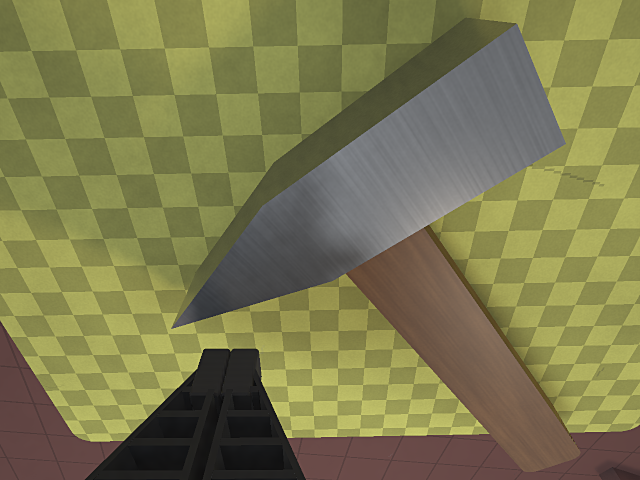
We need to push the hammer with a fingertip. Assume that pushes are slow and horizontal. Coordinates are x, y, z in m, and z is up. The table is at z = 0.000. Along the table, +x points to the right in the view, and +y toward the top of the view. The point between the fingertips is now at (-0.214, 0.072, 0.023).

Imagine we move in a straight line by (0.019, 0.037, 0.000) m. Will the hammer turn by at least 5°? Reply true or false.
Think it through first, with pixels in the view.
The push goes from (233, 363) to (286, 273).
In the view, it goes mostly up.
The center of mass is at (367, 202). Projected to the push's height, it's at (372, 219).
The push's line passes left of the center of mass.
Pushing up, left of the center of mass, turns it clockwise.
Answer: true
